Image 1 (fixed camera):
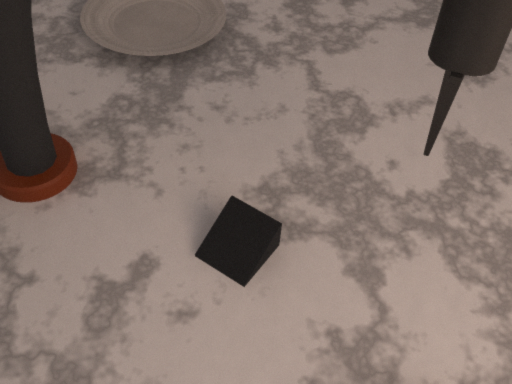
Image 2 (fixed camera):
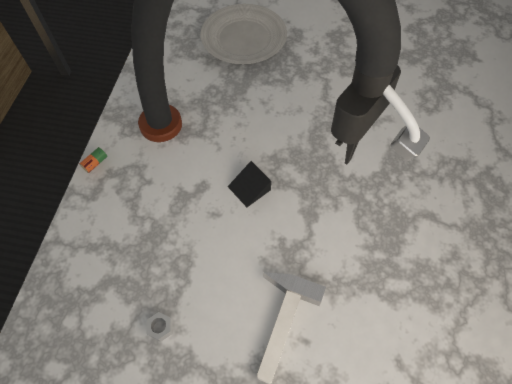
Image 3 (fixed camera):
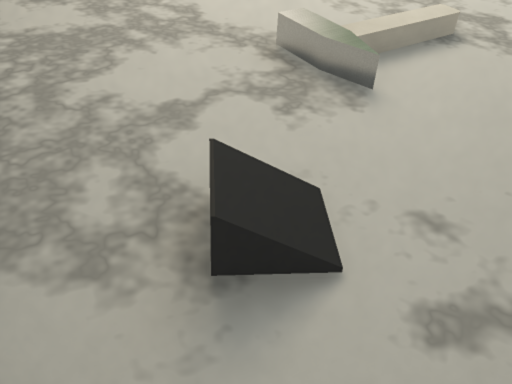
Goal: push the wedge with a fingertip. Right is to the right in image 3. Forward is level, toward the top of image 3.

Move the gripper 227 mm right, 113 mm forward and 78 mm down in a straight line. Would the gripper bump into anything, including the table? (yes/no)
no
